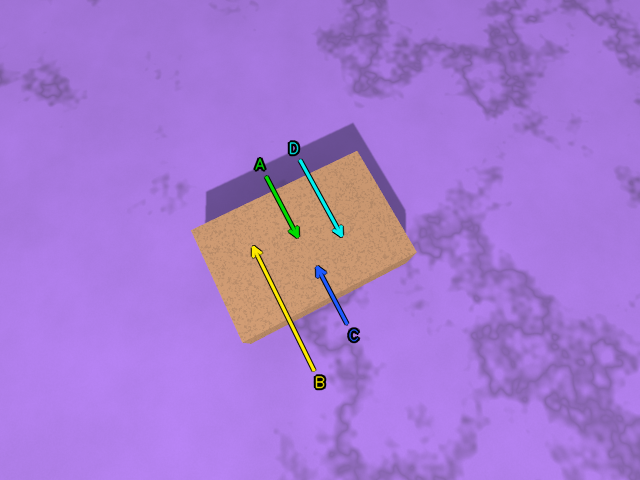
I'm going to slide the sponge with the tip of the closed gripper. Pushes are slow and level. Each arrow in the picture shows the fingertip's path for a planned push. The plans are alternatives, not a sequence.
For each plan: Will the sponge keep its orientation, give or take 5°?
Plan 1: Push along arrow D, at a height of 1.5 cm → No
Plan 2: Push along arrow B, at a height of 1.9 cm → No
